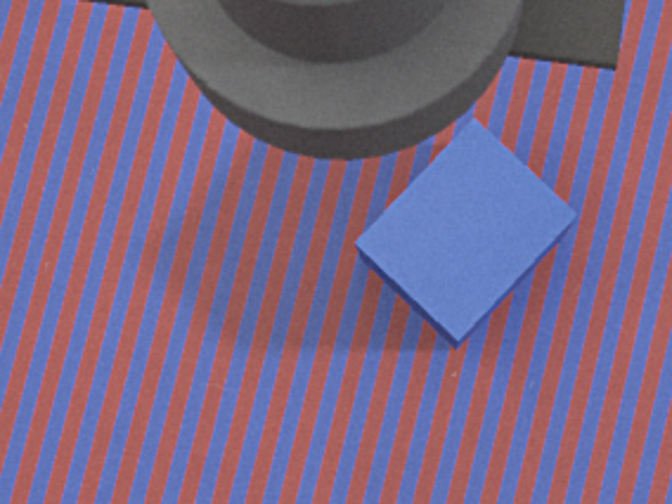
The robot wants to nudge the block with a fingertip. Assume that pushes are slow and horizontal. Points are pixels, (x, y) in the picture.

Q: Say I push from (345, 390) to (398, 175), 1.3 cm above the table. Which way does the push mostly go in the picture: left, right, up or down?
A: up

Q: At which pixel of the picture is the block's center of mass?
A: (465, 238)

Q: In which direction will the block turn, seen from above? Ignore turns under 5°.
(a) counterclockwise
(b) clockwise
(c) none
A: b
